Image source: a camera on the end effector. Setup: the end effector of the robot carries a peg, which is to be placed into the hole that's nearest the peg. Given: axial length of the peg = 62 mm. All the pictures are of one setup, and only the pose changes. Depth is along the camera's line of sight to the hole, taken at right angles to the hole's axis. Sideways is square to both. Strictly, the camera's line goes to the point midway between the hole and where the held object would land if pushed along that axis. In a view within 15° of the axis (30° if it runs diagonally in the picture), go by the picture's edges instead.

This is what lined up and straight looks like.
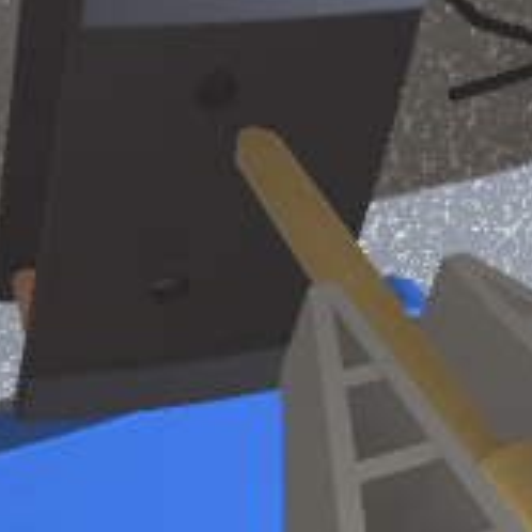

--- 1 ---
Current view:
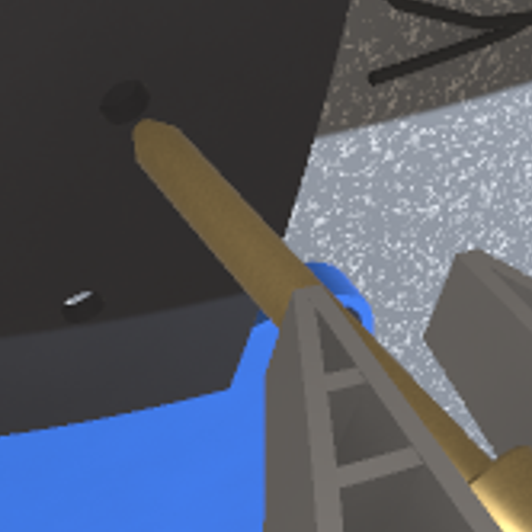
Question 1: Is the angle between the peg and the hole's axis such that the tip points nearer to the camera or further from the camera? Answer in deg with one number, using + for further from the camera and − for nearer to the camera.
-7.5
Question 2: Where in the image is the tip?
(143, 128)
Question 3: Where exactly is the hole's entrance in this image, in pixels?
(125, 102)

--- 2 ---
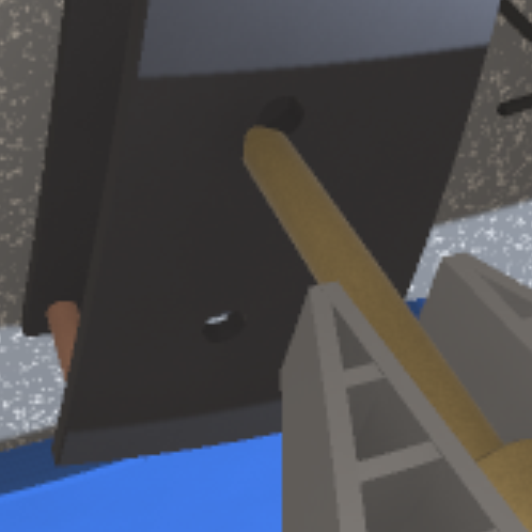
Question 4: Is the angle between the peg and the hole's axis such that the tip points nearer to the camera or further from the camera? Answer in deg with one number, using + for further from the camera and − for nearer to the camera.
0.6
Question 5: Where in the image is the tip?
(255, 135)
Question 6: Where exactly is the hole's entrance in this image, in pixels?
(280, 118)

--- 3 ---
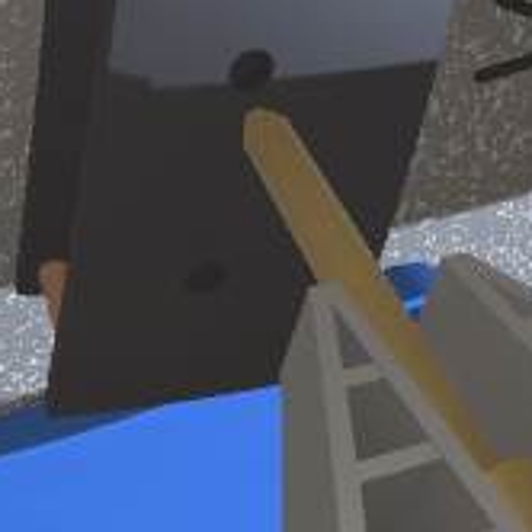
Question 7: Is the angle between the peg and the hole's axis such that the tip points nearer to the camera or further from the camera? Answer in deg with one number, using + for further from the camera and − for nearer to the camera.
-3.3
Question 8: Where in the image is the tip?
(255, 117)
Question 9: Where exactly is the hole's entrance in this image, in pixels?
(251, 70)

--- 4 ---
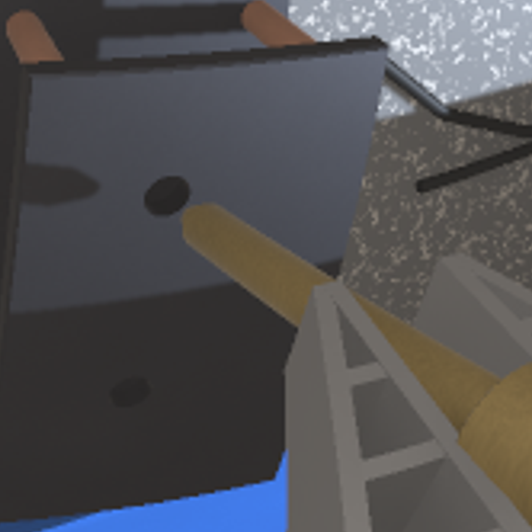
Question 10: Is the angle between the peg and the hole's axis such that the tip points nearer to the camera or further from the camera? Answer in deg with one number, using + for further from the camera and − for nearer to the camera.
7.0
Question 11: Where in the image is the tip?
(191, 216)
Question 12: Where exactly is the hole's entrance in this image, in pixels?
(167, 196)

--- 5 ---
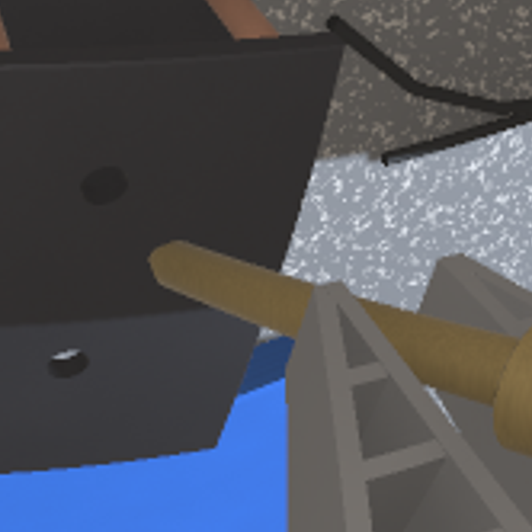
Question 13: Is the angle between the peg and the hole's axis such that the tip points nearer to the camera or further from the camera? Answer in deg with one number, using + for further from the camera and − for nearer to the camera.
19.5
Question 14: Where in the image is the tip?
(159, 257)
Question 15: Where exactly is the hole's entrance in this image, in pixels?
(104, 185)

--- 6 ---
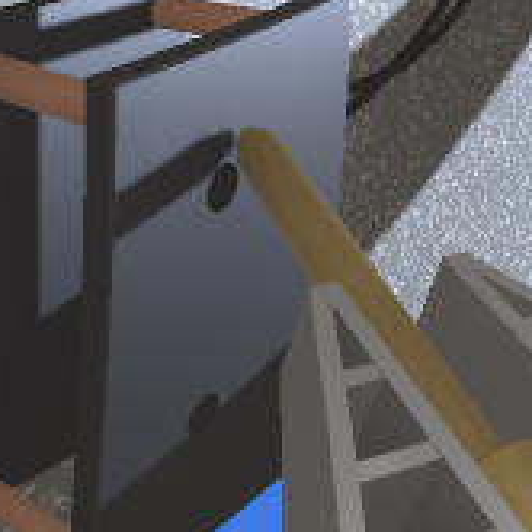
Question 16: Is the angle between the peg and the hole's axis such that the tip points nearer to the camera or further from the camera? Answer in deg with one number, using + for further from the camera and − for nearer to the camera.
23.6
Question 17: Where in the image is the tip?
(248, 136)
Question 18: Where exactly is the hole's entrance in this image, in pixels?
(223, 187)

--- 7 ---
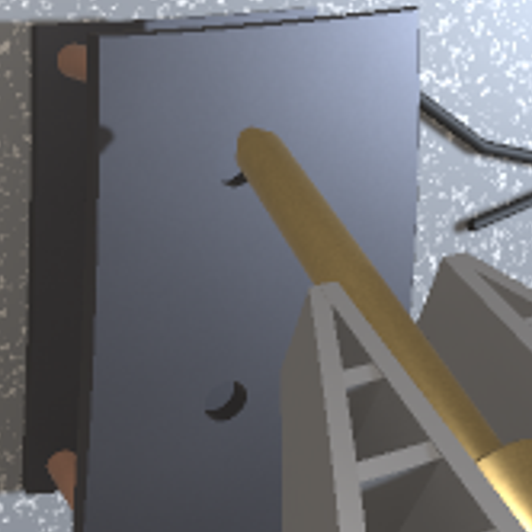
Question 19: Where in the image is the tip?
(248, 136)
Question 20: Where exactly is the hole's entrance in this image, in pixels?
(237, 163)
